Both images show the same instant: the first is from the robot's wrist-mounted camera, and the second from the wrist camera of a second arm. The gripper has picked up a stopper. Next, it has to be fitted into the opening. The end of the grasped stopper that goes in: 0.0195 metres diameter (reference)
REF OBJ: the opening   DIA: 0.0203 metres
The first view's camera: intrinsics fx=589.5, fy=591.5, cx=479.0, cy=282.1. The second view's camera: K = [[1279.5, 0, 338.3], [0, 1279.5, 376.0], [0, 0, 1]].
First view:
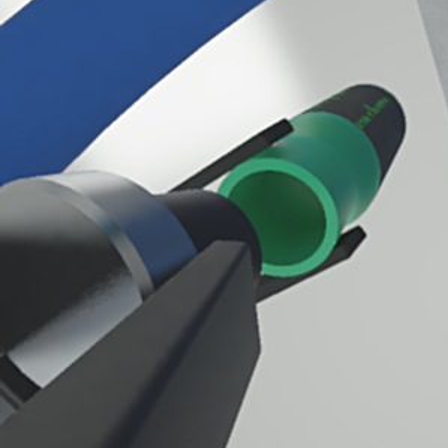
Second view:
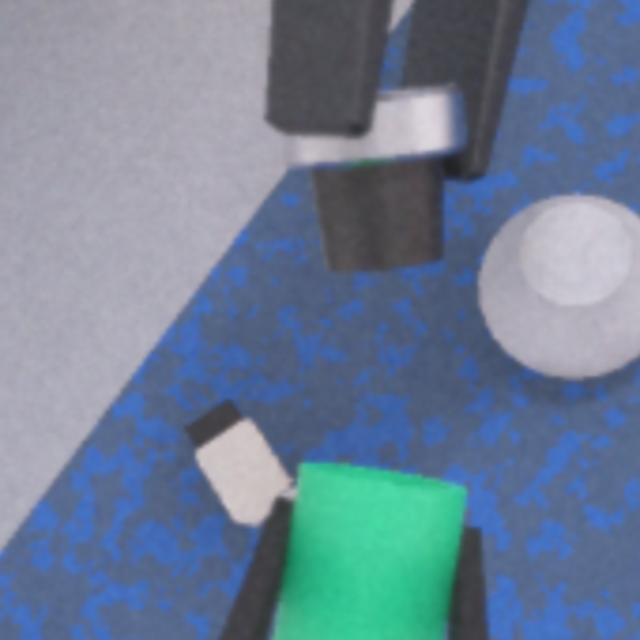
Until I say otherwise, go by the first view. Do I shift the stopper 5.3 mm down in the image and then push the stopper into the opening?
Not yet. Swing the stopper's back end 19° right and 5° down in the image, pivoting on its leading end. Then make that move, and push it straight in.
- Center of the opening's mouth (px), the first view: [276, 219]
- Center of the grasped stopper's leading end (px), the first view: [211, 249]
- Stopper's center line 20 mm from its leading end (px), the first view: [91, 290]
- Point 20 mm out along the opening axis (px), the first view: [242, 255]
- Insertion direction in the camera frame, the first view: [-0.03, -0.40, 0.92]
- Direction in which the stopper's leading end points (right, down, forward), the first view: [0.30, -0.29, 0.91]
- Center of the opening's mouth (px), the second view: [383, 476]
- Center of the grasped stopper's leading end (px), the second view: [385, 261]
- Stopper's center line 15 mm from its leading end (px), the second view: [375, 160]
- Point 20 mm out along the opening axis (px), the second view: [404, 341]
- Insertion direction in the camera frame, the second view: [-0.15, 0.99, 0.00]
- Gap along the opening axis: 31.5 mm
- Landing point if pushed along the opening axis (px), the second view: [353, 470]
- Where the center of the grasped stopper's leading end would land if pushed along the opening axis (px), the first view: [273, 194]

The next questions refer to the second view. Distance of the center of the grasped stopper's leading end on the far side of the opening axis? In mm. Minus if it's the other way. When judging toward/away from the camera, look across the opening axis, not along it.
2.8

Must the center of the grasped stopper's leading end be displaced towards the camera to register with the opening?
Yes
